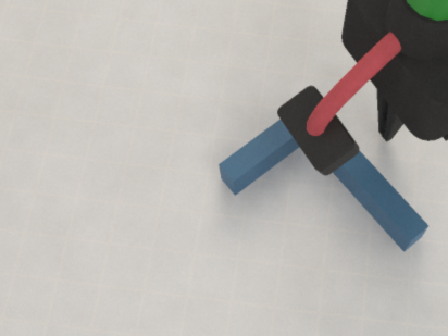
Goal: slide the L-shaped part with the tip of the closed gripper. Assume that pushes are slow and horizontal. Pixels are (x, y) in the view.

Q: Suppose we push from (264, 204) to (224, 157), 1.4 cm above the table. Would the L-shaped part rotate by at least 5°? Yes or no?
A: Yes
